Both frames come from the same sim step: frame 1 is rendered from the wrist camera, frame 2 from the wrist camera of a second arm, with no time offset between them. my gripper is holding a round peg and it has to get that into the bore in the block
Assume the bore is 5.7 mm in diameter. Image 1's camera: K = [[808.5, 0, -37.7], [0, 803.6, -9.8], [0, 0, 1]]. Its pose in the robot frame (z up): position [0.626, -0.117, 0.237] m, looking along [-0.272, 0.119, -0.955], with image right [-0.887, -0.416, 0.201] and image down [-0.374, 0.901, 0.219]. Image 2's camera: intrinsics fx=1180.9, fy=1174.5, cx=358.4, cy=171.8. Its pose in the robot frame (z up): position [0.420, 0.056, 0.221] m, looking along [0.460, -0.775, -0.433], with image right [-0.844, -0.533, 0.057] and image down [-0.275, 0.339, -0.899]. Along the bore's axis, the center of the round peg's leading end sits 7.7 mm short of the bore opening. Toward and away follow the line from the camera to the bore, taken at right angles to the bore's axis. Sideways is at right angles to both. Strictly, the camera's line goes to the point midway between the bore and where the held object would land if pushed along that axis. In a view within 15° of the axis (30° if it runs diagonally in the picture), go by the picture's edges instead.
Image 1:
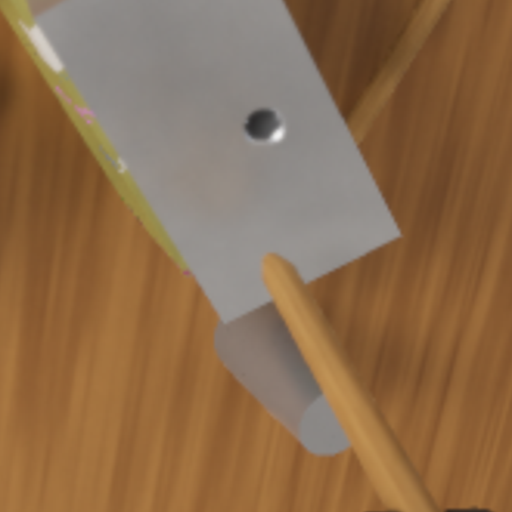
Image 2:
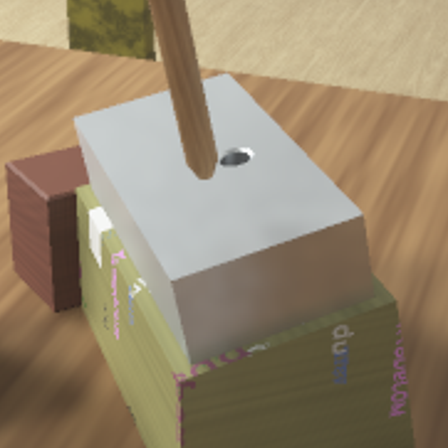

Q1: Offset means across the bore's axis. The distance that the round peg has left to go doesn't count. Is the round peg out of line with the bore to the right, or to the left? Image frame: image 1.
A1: left

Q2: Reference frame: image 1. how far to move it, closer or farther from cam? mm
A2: closer, 16 mm

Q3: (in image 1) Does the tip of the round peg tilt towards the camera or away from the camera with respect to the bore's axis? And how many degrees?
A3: Towards, 7 degrees

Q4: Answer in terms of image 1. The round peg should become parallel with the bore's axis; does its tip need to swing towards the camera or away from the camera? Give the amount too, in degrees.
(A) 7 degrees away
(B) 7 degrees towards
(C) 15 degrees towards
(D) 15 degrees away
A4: A
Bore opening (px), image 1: [264, 126]
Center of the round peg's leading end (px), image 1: [270, 258]
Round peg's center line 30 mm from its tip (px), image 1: [369, 434]
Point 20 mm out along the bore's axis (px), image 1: [322, 196]
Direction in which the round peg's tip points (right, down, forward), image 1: [-0.07, -0.44, 0.90]
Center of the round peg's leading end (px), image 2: [205, 175]
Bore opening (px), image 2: [235, 156]
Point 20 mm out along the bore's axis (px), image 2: [216, 58]
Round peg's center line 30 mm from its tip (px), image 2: [171, 19]
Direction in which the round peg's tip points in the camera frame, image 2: [0.10, 0.79, 0.61]
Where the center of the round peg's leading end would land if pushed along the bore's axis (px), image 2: [213, 213]
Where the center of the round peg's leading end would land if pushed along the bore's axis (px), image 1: [251, 229]
